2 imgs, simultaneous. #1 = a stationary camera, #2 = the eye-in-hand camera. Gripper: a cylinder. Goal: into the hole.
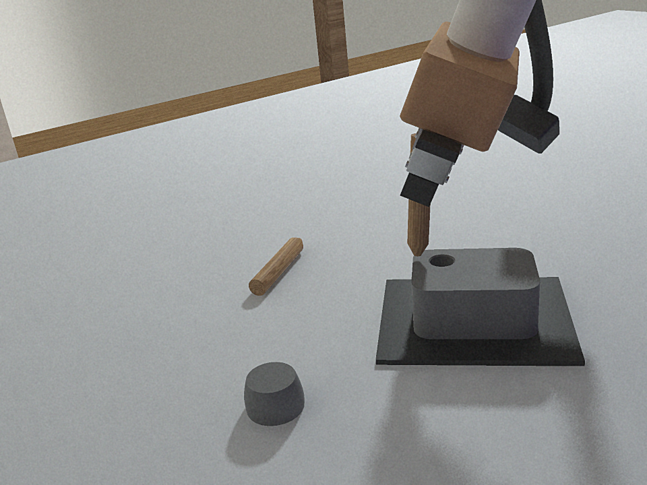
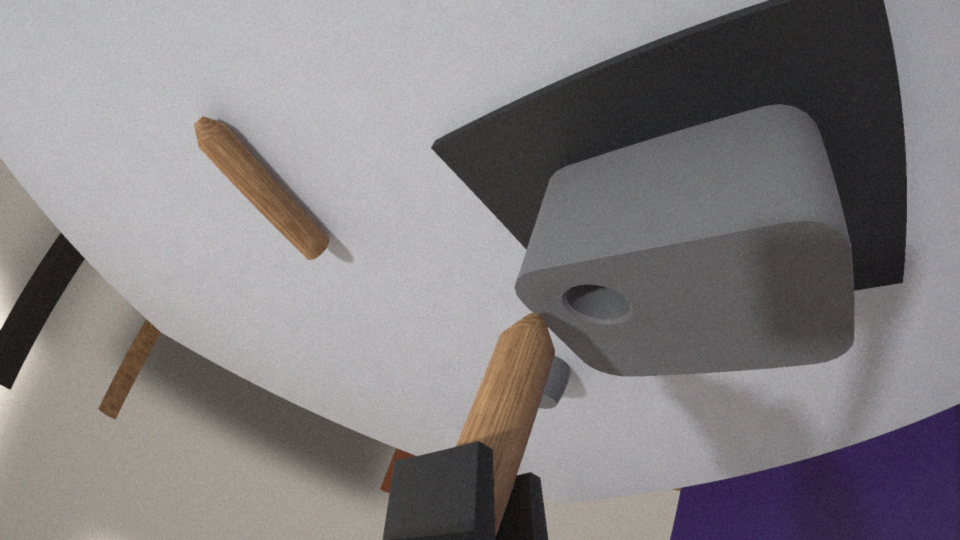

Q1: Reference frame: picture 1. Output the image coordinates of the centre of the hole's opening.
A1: [441, 260]
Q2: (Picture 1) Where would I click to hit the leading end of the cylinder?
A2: [417, 255]
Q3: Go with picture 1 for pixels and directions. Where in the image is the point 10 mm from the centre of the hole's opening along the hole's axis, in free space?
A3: [441, 247]
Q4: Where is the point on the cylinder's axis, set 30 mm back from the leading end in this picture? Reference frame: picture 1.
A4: [419, 213]
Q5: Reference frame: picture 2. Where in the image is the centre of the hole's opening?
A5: [597, 305]
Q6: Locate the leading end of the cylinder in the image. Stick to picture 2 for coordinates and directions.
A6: [535, 319]
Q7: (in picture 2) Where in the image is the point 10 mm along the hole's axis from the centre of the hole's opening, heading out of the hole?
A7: [589, 341]
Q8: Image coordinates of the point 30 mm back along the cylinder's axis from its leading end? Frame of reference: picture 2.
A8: [500, 420]
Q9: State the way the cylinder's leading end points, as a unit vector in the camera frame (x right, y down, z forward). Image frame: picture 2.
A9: [0.33, -0.71, 0.62]
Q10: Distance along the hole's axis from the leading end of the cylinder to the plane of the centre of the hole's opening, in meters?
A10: 0.0035 m
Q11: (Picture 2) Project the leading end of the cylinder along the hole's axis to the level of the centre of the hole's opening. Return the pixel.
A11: [539, 308]
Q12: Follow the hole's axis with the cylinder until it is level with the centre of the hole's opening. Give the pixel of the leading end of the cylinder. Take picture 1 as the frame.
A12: [417, 259]
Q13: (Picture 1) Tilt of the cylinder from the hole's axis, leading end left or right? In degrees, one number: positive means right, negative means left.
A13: -4
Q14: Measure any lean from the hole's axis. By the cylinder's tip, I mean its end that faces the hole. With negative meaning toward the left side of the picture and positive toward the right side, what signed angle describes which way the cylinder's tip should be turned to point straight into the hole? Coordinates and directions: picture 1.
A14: +4°
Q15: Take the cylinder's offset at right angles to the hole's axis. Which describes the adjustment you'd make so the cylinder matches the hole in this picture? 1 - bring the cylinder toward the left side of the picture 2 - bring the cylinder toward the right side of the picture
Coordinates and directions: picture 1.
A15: 2
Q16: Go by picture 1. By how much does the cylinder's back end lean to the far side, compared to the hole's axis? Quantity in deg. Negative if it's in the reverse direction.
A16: 7
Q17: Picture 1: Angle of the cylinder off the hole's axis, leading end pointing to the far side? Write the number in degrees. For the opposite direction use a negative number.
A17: -7
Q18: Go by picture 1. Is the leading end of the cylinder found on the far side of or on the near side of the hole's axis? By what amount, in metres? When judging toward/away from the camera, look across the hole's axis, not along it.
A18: Far side, 0.0025 m
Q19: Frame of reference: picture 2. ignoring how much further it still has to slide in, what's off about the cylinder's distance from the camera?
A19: it's too far
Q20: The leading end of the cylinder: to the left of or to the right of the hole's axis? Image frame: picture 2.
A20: Left
